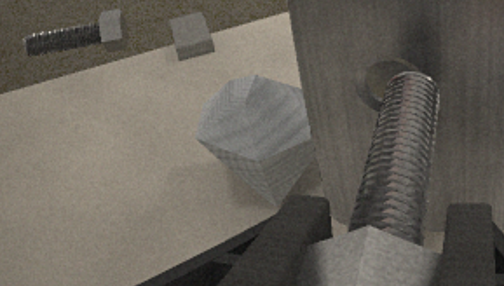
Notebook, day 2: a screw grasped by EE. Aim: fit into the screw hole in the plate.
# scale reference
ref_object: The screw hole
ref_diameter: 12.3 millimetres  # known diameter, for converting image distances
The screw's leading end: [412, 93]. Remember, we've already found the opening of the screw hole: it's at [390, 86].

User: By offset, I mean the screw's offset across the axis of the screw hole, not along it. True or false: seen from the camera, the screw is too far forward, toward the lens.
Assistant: True

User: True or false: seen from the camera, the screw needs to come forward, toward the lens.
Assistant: False

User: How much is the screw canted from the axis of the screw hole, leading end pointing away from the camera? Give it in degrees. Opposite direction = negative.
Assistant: +3

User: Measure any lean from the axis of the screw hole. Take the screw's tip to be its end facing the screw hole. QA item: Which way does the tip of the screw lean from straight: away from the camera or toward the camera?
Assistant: The tip leans 3° away from the camera.

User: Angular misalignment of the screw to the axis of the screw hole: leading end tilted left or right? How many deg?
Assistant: Right, 1°
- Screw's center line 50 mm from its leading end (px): [377, 281]
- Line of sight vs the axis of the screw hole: 37°
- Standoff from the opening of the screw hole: 4.2 mm
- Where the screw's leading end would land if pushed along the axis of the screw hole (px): [414, 82]
